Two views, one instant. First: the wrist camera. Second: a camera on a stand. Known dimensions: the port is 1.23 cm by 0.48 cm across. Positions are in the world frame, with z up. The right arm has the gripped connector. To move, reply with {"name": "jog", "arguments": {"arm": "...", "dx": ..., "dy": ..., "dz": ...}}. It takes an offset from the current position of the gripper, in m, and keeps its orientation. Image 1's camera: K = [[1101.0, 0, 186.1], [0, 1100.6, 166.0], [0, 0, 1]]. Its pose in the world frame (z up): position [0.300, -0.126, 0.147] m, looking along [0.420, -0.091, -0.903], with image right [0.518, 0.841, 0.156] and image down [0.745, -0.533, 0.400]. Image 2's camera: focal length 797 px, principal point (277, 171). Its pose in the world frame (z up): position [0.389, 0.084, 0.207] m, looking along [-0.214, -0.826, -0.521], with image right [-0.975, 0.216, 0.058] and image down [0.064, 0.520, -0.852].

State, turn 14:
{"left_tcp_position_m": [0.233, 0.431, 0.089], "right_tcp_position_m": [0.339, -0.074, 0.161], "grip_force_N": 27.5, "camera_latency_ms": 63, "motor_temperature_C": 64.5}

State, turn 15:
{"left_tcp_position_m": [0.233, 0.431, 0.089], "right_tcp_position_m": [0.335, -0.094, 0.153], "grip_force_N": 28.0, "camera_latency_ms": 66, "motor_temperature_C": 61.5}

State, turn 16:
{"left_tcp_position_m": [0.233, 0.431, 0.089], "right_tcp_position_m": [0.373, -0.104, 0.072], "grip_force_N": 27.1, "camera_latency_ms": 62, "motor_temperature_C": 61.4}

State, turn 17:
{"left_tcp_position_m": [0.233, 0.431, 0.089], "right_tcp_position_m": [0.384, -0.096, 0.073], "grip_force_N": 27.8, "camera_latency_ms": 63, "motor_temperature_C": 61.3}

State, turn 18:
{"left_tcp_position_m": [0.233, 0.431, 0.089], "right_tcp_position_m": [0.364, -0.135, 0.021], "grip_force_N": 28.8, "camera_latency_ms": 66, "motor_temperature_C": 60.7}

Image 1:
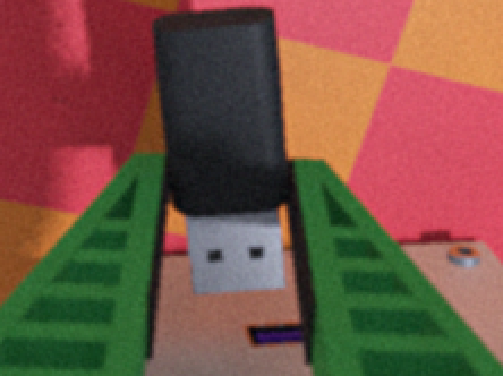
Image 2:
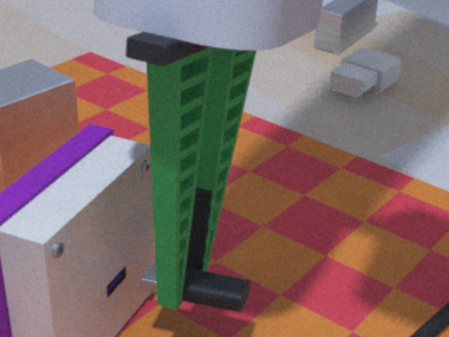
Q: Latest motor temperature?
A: 60.7 C
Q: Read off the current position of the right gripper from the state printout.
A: [0.364, -0.135, 0.021]
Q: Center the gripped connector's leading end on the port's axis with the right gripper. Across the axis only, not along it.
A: {"name": "jog", "arguments": {"arm": "right", "dx": 0.004, "dy": 0.006, "dz": 0.001}}
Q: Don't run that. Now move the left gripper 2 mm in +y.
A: {"name": "jog", "arguments": {"arm": "left", "dx": 0.000, "dy": 0.002, "dz": 0.000}}
